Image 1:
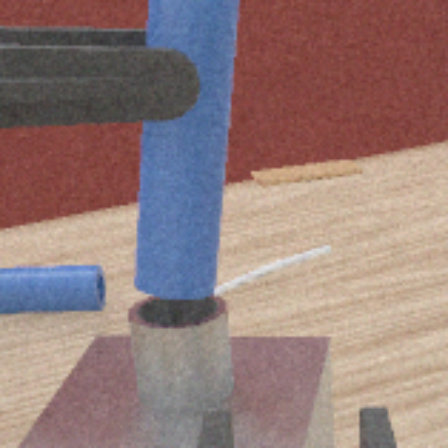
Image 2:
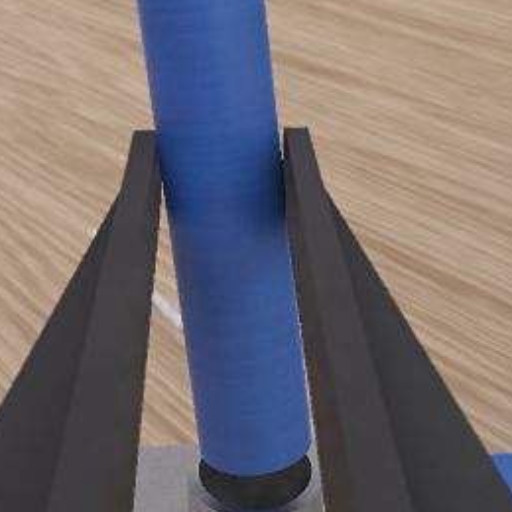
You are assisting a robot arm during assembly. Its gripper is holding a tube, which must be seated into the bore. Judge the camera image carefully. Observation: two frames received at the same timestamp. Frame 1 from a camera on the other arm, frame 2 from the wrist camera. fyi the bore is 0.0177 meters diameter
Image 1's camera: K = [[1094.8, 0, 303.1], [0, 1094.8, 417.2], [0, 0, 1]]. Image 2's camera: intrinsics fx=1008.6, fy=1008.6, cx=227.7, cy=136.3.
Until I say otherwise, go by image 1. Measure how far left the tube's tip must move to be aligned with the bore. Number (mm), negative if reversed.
0.0
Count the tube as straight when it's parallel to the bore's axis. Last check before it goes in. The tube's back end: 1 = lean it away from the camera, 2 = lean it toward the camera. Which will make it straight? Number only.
2
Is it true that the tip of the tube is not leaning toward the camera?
No
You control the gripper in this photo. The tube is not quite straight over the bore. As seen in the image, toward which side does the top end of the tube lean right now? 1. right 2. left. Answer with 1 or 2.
1
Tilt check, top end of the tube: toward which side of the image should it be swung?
Left
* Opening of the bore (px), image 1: (177, 309)
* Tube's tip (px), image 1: (175, 286)
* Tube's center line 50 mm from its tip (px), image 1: (191, 43)
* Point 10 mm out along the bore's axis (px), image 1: (173, 265)
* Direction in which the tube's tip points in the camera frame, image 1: [-0.11, 0.91, 0.40]
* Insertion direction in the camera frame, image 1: [0.05, 0.88, 0.47]
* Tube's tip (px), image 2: (255, 442)
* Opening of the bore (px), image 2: (255, 468)
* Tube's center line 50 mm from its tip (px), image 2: (216, 130)
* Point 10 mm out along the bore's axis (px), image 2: (254, 416)
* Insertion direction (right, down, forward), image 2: [0.02, 0.92, 0.39]
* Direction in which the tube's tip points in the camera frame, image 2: [0.12, 0.96, 0.26]
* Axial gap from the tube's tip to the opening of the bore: 5.2 mm
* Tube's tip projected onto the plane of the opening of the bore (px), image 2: (255, 468)
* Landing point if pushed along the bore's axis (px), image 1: (177, 309)
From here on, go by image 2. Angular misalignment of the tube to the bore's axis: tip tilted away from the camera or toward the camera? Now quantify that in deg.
Toward, 8°
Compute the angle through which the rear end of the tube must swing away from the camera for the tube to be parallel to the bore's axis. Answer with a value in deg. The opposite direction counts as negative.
-8
